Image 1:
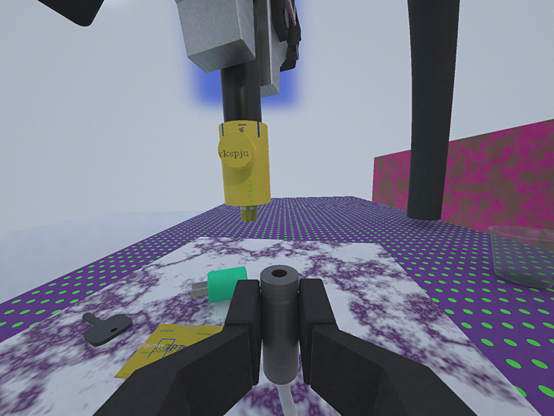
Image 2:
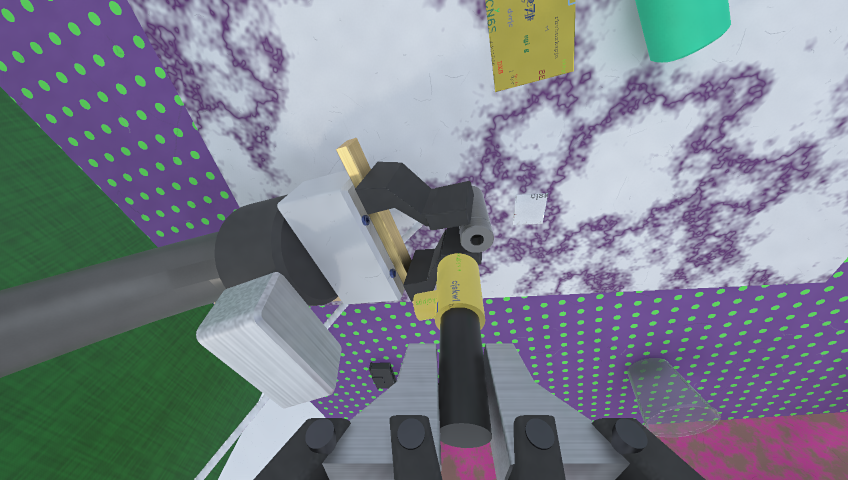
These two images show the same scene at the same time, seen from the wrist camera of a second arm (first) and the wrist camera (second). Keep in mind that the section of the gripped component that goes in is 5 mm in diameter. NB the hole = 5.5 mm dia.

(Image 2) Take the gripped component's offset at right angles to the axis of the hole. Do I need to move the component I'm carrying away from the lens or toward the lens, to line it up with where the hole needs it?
I need to move it away from the lens.

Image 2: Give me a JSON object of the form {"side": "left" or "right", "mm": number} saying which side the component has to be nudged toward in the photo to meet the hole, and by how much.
{"side": "right", "mm": 8.4}

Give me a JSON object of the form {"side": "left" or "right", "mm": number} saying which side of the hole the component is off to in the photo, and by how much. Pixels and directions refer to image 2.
{"side": "left", "mm": 8.4}

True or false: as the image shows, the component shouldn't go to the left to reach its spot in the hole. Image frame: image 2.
True
